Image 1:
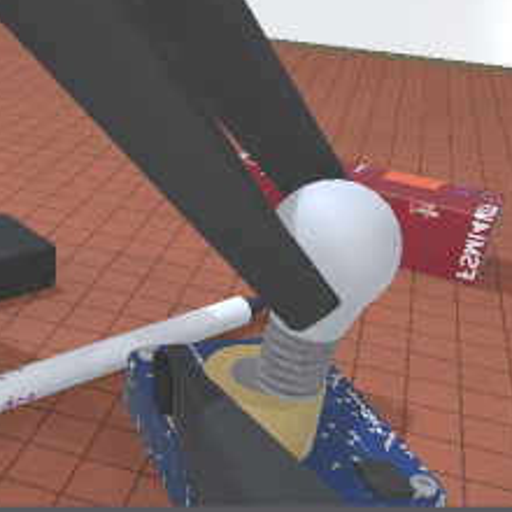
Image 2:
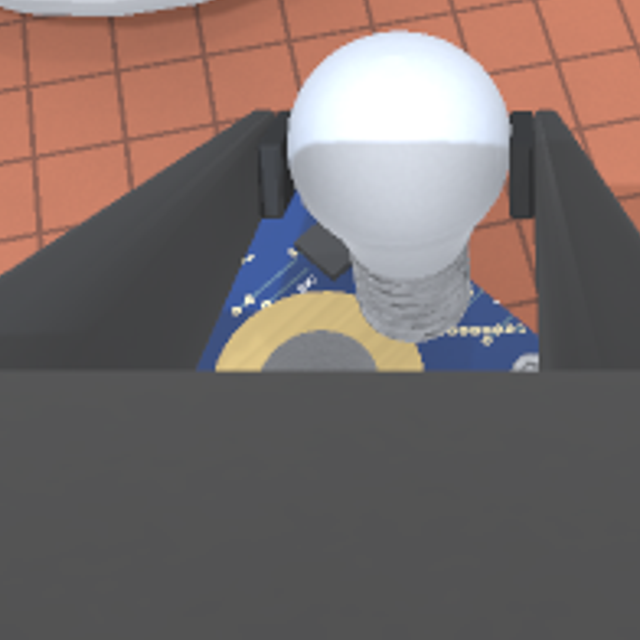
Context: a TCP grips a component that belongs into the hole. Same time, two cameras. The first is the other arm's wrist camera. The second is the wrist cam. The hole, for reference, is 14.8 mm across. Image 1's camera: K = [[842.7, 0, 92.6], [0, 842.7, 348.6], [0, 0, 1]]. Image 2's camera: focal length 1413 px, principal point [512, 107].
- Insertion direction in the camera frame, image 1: [-0.05, 0.86, 0.51]
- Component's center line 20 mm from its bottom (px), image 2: [405, 195]
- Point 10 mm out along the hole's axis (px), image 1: [272, 334]
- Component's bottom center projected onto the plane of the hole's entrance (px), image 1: [280, 413]
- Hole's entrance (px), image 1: [264, 374]
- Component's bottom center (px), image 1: [286, 382]
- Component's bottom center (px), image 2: [414, 296]
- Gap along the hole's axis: 7 mm
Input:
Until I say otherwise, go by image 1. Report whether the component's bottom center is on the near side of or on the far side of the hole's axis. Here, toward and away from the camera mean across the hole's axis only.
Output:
Near side
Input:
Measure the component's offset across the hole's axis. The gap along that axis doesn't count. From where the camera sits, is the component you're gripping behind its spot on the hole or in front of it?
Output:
In front
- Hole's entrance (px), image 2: [318, 385]
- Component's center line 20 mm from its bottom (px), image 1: [316, 292]
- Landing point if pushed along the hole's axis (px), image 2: [415, 324]
